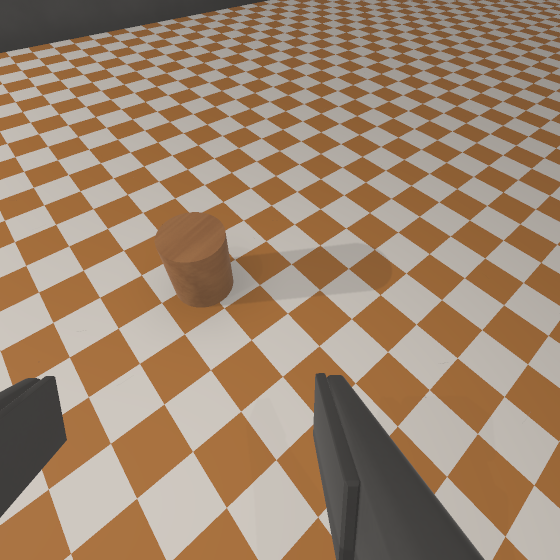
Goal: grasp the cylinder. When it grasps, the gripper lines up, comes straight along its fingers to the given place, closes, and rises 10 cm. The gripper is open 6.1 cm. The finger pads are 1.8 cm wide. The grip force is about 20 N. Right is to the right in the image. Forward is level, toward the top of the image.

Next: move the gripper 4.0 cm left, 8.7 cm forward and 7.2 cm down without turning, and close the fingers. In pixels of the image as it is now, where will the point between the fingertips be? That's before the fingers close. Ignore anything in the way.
(173, 284)

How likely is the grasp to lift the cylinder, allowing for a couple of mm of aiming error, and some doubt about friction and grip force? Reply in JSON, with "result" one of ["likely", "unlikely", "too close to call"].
{"result": "unlikely"}

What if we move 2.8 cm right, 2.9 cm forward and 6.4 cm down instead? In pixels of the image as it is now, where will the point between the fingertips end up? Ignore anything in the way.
(289, 376)

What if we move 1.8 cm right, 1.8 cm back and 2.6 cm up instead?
(254, 494)

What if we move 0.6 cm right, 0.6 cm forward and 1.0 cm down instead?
(223, 392)

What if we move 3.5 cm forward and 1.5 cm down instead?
(215, 313)

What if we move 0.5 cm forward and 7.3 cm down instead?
(226, 437)

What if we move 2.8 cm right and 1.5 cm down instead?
(300, 420)

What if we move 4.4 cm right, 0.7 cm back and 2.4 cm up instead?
(409, 414)
